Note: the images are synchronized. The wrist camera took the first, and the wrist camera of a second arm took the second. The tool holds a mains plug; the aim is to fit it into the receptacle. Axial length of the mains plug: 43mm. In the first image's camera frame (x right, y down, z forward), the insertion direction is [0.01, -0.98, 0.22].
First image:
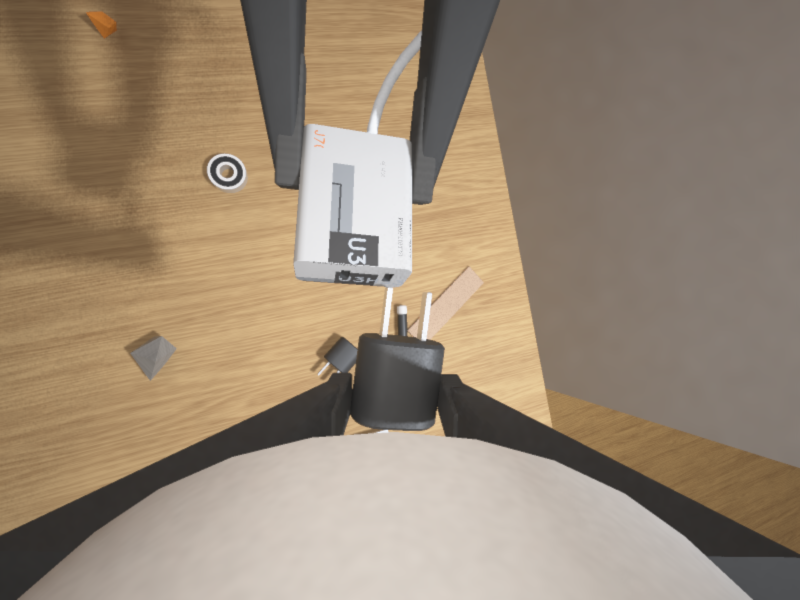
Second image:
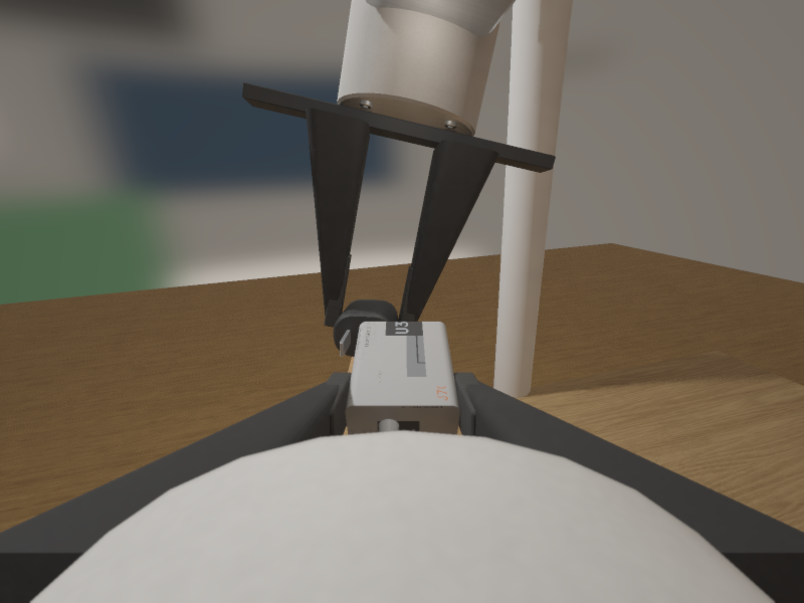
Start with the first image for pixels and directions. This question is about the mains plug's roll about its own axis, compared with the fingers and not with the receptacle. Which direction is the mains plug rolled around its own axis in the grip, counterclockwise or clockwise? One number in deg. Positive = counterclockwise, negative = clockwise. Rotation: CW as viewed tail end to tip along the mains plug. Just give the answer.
-11
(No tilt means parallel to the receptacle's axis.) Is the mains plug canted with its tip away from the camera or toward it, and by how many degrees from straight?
Tip toward the camera, 16°
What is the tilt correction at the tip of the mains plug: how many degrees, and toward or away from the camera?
16° away from the camera
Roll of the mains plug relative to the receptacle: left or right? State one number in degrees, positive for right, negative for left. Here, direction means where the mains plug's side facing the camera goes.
0
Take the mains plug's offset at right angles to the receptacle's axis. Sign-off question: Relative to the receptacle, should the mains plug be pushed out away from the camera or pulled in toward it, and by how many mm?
In toward the camera, 8.9 mm
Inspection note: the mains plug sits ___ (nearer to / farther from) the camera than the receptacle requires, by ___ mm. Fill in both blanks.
Farther from, 8.9 mm
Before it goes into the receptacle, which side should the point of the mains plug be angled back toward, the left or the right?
It should be angled back toward the left.
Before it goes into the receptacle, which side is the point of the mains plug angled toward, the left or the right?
It's angled toward the right.
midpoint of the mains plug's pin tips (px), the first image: (408, 289)
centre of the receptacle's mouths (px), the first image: (366, 276)
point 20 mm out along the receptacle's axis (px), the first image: (364, 342)
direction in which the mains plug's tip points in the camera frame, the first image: [0.12, -0.99, -0.04]
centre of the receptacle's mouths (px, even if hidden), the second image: (392, 339)
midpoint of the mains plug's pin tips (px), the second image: (356, 350)
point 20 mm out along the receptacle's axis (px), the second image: (393, 312)
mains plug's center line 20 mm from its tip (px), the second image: (364, 333)
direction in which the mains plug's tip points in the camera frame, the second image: [-0.06, 0.29, -0.95]
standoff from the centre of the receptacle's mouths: 1.3 mm
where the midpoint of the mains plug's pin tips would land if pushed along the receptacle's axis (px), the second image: (356, 352)
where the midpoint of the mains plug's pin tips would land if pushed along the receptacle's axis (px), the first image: (408, 285)
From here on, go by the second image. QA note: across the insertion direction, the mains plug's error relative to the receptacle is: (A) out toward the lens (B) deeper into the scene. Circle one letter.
B
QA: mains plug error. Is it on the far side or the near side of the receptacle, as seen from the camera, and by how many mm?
Far side, 8.1 mm
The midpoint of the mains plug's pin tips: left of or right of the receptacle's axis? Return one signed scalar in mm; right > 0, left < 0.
-13.5
